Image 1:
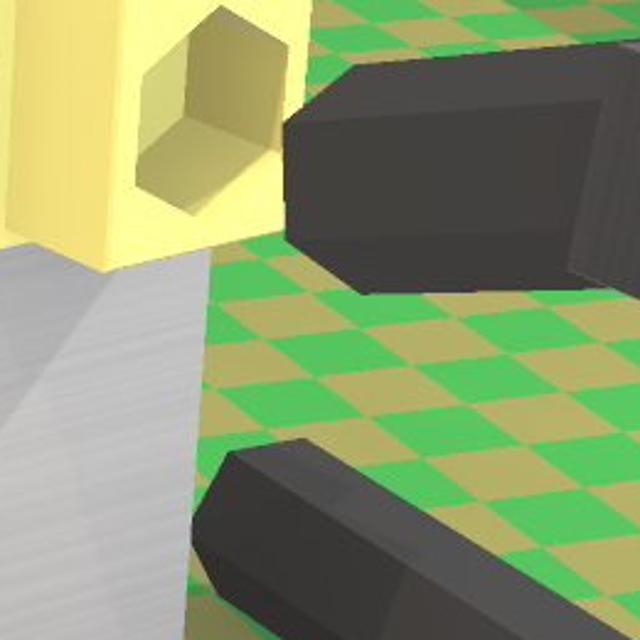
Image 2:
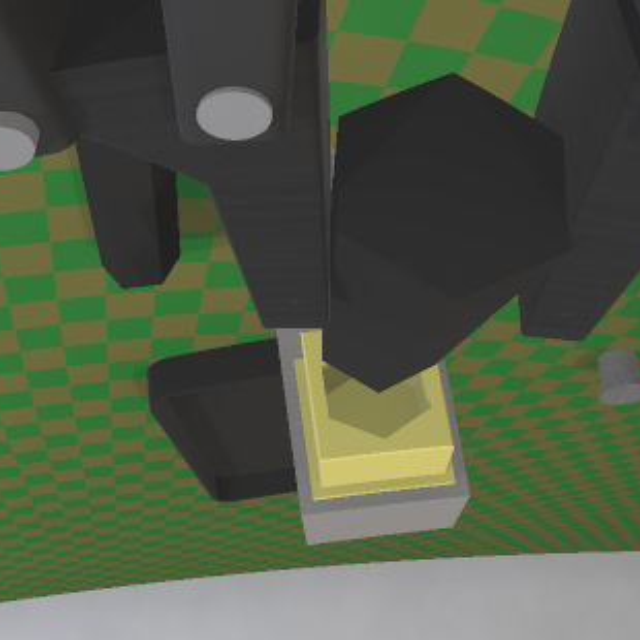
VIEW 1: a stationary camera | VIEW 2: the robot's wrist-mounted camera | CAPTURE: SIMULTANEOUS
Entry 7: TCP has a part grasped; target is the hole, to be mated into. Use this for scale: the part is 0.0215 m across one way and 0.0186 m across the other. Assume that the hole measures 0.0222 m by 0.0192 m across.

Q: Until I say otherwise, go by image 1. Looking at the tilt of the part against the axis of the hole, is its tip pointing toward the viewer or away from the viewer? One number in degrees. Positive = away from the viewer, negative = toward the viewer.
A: 8
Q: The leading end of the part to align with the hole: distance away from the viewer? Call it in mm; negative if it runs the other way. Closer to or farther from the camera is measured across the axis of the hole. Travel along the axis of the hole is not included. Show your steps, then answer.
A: Image 1: tip at (357, 180), hole at (212, 115)
Image 2: tip at (379, 330), hole at (376, 386)
Let g be the gap along the axis, d the offset away from image 1's camera, and s the offset downward in image 1
s ≈ 0.7 mm
In image 1 it looks 14.9 mm out along the axis: 0.72 g + 0.7 d = 14.9
In image 2 it looks -0.3 mm across the axis (right is positive): -0.98 d + 0.19 s = -0.3
Solving: g = 20.3 mm, d = 0.4 mm
Answer: -0.4
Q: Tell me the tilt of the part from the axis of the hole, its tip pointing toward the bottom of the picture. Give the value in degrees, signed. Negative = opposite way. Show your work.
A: Tip at (357, 180)
20 mm back along its center line: (508, 171)
If it were straight, that would be at (510, 240)
The difference has a component of 63.3 px toward the top of the picture
At about 11.23 px/mm, that's 63.3 / 11.23 = 5.6 mm
Its rear end leans asin(5.6 / 20) = 16° that way, so its tip points toward the bottom of the picture
Answer: 16
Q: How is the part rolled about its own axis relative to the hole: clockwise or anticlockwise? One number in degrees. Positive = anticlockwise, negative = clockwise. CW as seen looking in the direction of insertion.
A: -8
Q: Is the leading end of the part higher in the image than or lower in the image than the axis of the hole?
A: lower
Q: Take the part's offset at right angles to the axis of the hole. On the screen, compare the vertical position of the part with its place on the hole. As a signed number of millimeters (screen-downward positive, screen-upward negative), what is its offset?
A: +0.7 mm
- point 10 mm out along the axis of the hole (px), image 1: (282, 142)
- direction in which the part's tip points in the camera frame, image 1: [-0.59, -0.06, 0.80]
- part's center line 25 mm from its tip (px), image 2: (397, 295)
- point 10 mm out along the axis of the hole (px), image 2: (378, 362)
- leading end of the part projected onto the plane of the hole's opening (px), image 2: (375, 382)
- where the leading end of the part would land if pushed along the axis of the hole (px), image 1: (212, 123)
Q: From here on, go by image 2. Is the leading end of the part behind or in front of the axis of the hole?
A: behind
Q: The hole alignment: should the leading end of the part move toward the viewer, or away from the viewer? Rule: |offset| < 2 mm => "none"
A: none
